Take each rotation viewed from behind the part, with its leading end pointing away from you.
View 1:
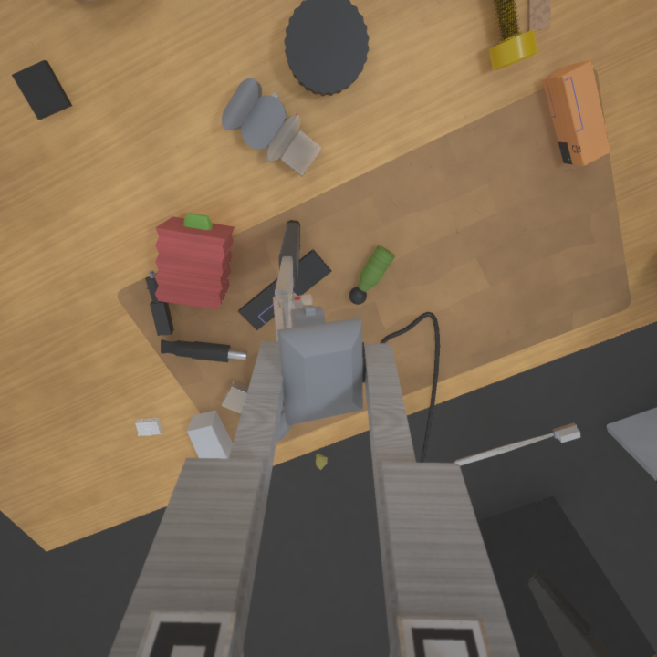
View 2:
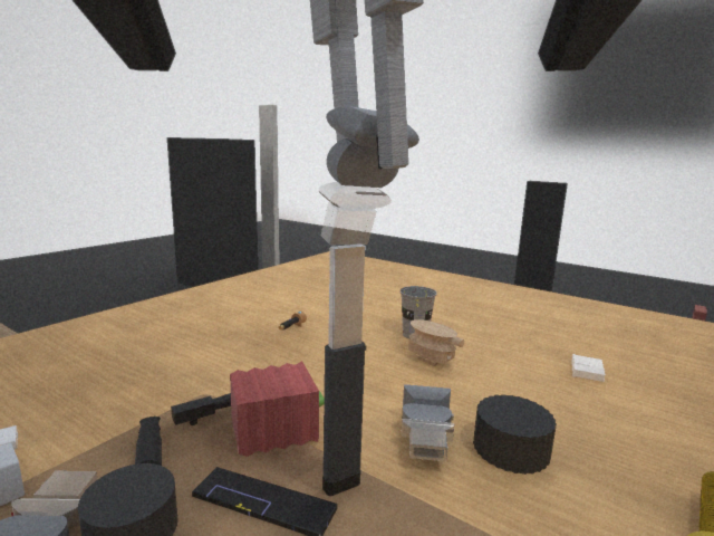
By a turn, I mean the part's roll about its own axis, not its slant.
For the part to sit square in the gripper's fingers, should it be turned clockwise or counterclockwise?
Clockwise

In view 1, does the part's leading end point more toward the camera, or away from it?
Away
